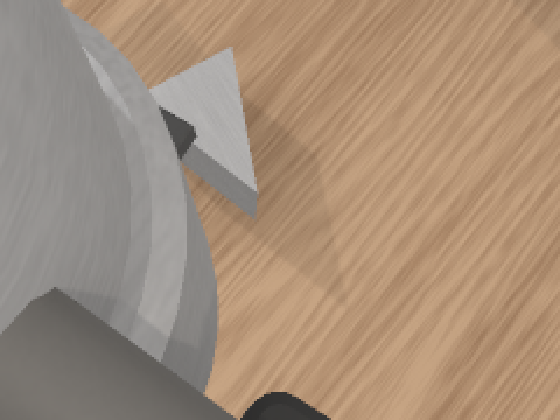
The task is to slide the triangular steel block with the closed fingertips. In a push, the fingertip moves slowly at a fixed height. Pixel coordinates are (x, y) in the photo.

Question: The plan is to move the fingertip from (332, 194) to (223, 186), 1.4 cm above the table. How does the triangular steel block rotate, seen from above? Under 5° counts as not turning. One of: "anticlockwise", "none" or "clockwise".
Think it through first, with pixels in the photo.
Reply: In the photo, it goes mostly left.
The center of mass is at (208, 128).
The push's line passes below the center of mass.
Pushing left, below the center of mass, turns it clockwise.
Answer: clockwise
